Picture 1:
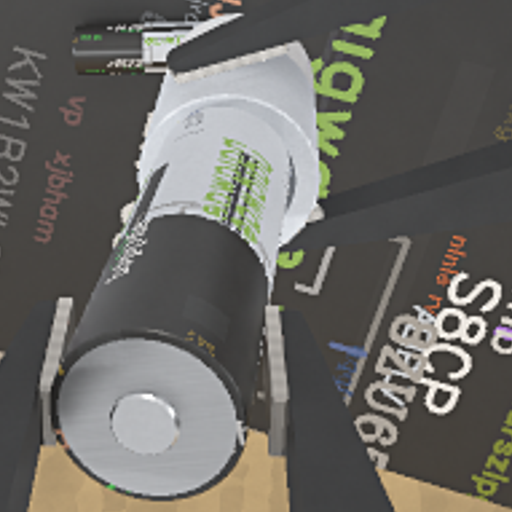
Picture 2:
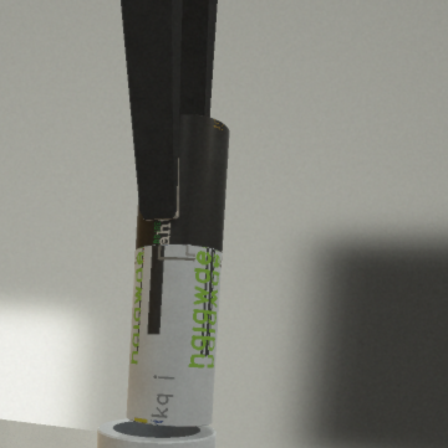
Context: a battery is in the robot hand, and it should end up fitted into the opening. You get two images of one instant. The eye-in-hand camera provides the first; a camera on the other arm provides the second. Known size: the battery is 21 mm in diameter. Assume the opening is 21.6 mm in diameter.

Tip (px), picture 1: (223, 168)
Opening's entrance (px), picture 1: (227, 180)
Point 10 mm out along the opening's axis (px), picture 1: (224, 206)
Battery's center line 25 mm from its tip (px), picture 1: (203, 235)
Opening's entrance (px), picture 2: (156, 428)
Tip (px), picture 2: (168, 420)
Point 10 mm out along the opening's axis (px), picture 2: (157, 388)
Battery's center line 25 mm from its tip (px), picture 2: (174, 319)
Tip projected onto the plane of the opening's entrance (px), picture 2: (168, 428)
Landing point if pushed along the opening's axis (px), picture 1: (224, 163)
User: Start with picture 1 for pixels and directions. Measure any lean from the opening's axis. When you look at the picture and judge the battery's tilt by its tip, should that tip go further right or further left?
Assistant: The tip should go further left.
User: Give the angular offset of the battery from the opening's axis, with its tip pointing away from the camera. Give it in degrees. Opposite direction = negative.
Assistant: 1
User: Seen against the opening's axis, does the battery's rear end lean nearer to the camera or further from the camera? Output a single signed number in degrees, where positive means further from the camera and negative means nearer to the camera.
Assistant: -1
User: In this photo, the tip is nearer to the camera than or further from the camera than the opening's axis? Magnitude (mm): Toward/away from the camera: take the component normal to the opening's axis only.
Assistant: 2.8 mm nearer
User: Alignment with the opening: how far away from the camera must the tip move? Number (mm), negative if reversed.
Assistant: 2.8
